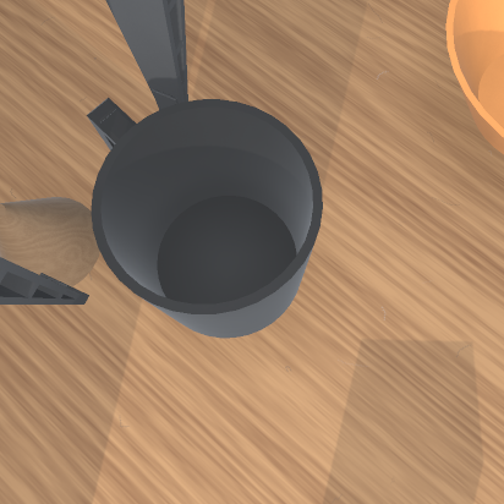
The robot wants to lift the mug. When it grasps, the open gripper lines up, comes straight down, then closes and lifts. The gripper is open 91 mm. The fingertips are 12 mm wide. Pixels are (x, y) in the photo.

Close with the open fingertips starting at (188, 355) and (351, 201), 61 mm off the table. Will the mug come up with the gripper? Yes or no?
No
